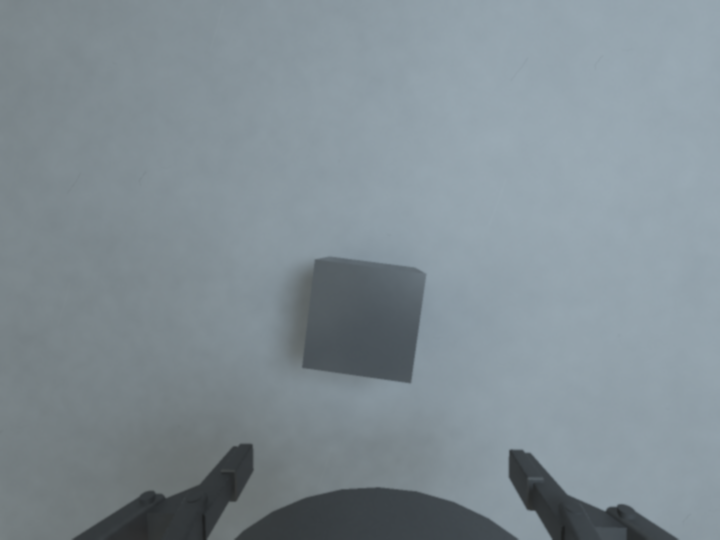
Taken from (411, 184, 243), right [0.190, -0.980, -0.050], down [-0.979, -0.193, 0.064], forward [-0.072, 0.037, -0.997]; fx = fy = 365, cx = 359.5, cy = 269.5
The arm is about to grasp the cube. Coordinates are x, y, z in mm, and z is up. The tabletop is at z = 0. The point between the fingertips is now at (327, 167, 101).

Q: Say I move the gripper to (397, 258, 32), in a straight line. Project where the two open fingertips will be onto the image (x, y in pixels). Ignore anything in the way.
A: (165, 246) and (336, 245)

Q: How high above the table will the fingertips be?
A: 32 mm

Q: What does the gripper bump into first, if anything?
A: The cube

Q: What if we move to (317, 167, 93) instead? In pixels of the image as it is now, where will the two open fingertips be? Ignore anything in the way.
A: (256, 466) and (495, 472)

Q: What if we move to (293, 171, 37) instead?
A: (274, 446) and (449, 450)

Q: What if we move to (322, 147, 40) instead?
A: (322, 410) and (502, 413)

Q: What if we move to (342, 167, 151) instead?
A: (201, 509) and (590, 521)

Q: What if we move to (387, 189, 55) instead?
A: (263, 290) and (459, 290)

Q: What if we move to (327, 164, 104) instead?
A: (259, 463) and (519, 469)

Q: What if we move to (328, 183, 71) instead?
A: (244, 411) and (453, 415)

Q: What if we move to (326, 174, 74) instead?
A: (259, 423) and (473, 427)
